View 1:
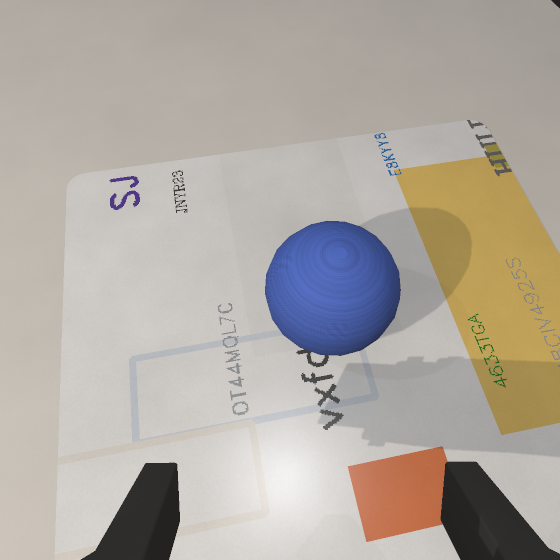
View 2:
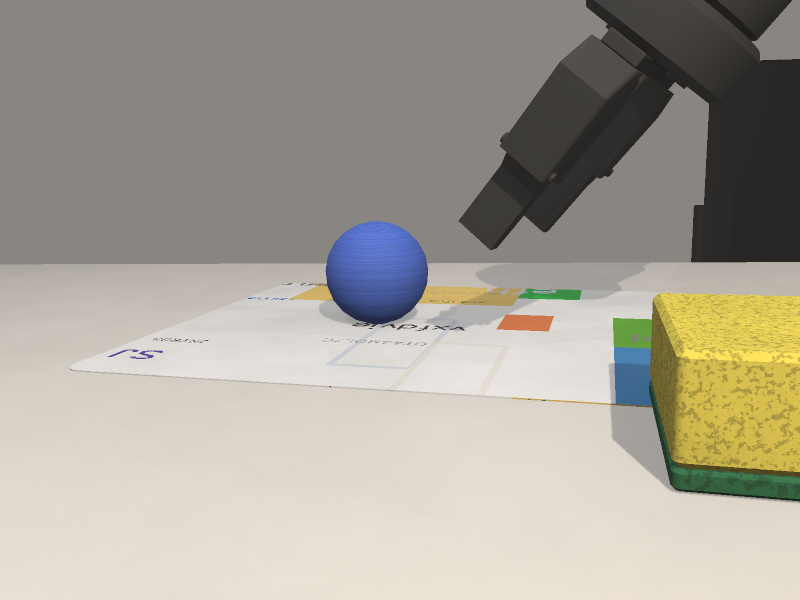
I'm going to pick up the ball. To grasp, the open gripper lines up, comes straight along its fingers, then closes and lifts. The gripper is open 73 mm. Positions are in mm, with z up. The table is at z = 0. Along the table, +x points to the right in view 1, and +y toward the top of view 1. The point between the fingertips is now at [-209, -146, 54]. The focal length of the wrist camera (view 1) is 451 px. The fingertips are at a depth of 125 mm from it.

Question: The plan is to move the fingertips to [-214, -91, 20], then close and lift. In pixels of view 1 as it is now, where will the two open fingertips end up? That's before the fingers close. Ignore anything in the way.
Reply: [194, 345] and [377, 344]

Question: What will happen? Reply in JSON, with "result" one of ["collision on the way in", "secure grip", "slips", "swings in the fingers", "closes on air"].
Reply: {"result": "collision on the way in"}
